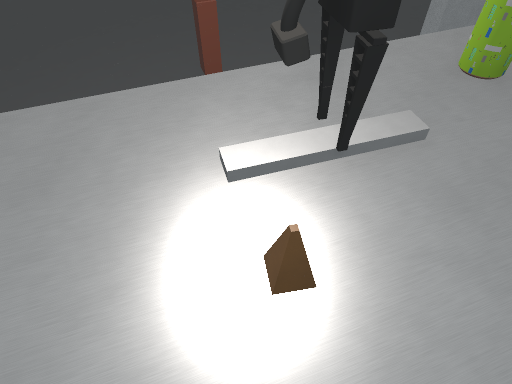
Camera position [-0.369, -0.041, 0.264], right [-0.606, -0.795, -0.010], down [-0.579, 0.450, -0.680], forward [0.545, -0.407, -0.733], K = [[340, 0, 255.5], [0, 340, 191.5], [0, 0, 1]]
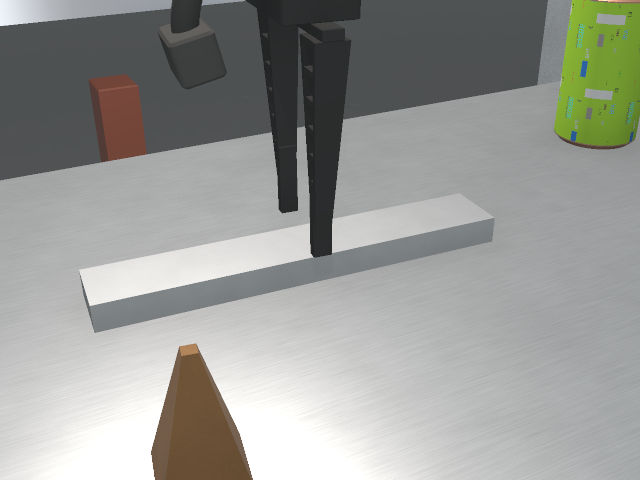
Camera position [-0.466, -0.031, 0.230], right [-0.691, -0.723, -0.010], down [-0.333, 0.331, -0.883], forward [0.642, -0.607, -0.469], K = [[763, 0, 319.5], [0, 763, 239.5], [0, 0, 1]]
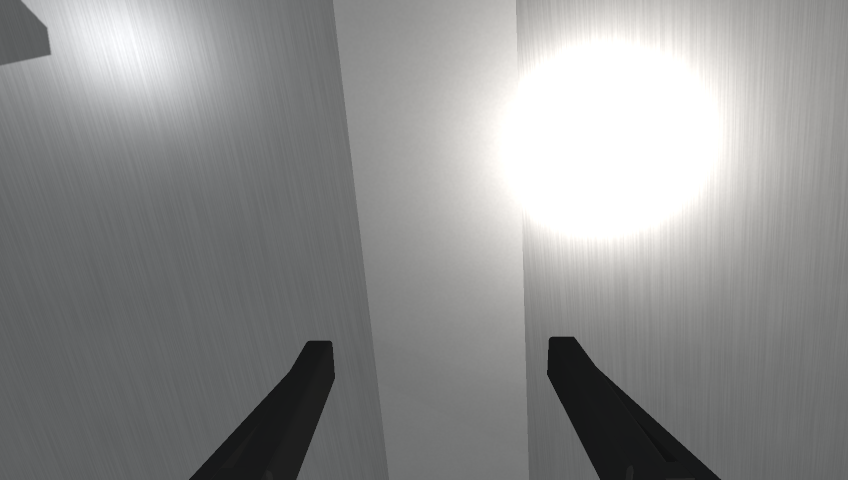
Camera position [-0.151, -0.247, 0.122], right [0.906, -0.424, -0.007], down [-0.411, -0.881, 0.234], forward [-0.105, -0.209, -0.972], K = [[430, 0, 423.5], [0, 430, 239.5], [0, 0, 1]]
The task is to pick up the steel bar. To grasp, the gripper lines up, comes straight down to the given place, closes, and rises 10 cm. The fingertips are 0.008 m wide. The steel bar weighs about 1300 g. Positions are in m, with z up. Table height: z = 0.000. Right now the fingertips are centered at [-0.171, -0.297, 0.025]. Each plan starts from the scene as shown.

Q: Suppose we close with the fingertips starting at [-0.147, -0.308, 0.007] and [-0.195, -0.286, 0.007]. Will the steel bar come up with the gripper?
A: Yes.

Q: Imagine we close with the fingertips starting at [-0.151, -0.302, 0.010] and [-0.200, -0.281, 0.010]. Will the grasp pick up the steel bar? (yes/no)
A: no

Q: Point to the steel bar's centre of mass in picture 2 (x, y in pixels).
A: [299, 254]

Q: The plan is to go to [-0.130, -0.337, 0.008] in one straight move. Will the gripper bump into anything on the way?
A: Yes.

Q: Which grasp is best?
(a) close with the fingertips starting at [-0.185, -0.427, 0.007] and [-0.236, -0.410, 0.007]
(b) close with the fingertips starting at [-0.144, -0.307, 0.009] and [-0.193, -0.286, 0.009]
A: (b)

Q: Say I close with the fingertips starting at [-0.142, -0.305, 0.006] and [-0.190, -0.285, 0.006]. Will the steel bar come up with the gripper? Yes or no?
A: Yes
